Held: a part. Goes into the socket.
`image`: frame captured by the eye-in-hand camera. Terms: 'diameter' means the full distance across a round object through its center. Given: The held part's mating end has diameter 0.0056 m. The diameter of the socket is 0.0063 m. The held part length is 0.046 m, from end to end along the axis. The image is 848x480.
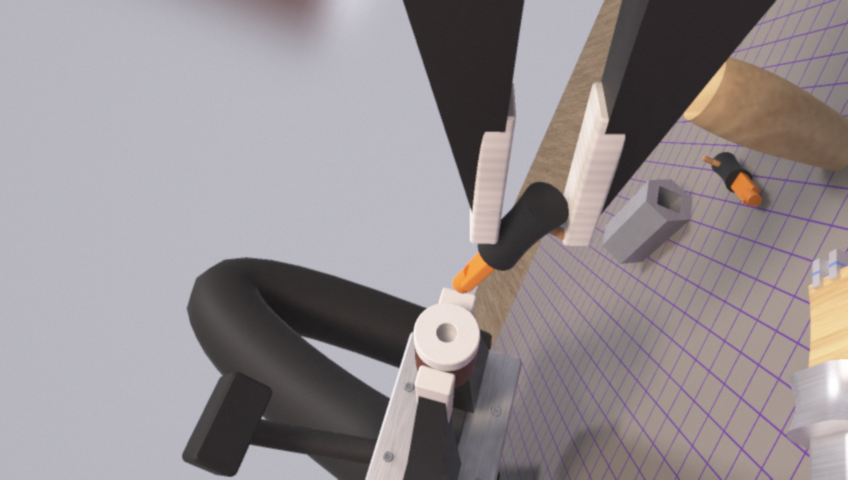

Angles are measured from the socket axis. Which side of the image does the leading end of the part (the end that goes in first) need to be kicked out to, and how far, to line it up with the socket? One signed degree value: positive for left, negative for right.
-22°
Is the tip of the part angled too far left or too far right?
Too far left
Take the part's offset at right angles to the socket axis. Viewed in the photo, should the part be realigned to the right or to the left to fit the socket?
Left
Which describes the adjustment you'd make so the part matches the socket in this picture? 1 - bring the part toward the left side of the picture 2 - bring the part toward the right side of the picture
1
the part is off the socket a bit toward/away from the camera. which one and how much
away, 7.1 mm
